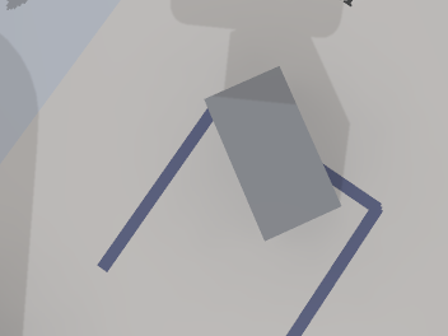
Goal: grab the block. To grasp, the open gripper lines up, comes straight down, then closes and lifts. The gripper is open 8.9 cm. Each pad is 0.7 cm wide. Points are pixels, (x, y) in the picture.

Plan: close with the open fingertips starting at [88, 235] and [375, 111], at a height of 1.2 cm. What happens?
It's held firmly, and lifts cleanly.
